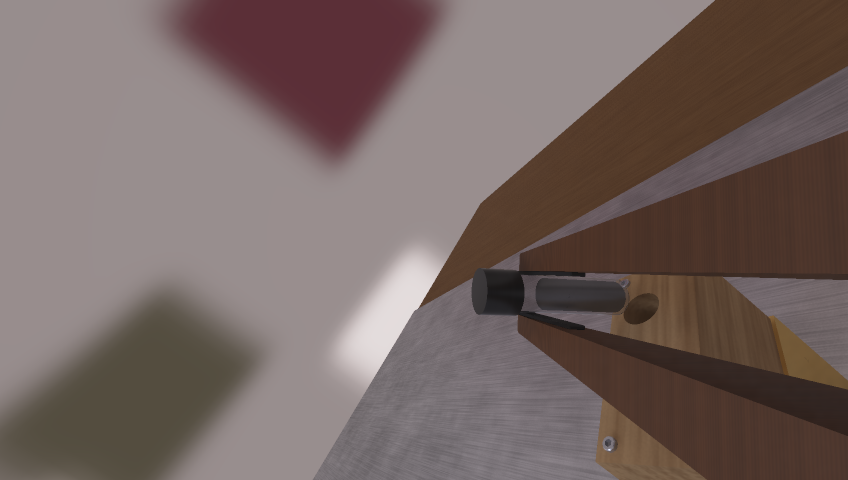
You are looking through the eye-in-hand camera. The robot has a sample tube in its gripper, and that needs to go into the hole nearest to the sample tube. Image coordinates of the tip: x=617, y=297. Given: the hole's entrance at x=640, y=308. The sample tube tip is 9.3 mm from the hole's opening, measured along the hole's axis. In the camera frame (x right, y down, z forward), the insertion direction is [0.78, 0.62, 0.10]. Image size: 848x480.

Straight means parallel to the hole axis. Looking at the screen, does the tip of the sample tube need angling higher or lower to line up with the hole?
Lower
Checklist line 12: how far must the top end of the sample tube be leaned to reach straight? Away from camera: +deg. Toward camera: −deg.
15°
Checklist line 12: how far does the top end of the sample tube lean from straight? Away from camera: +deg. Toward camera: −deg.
-15°
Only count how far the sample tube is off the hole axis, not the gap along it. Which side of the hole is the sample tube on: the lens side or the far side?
the far side
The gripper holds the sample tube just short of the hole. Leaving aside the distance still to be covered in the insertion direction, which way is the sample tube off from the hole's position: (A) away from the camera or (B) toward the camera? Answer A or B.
A
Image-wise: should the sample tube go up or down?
Up
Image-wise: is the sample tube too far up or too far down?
Too far down
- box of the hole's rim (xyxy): [623, 293, 659, 324]
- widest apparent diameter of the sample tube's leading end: 33 px
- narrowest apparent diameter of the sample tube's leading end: 23 px
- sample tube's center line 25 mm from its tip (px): x=562, y=294
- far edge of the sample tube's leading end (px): x=606, y=290
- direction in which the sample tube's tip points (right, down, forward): [0.98, 0.07, 0.18]
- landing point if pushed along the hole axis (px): x=633, y=310
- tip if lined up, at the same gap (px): x=624, y=295
